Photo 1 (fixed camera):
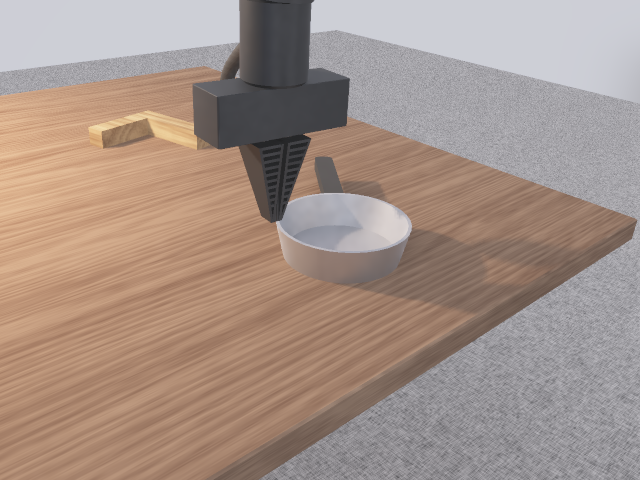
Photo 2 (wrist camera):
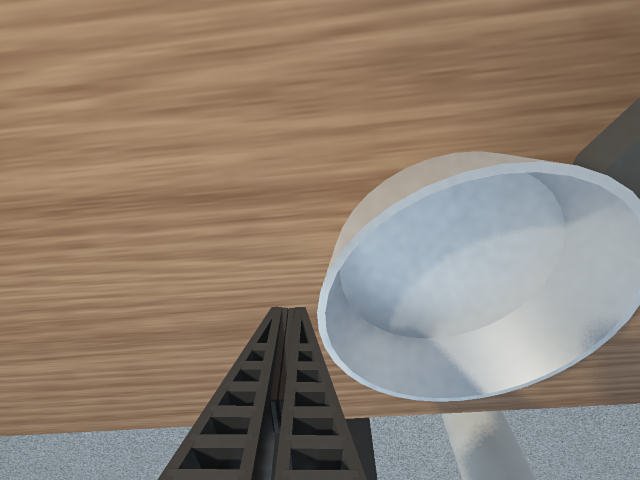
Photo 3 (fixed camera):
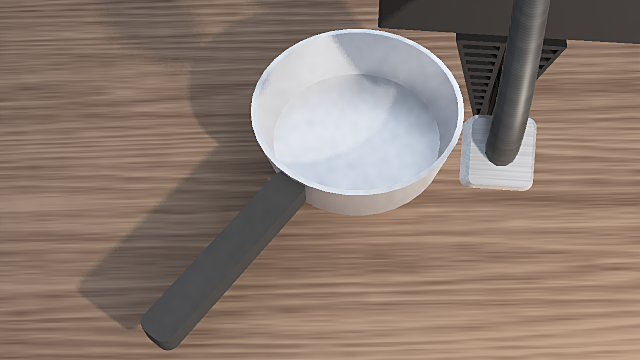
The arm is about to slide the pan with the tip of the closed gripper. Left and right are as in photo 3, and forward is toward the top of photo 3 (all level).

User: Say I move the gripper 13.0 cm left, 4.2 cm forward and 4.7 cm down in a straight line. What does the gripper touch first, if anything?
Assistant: The pan
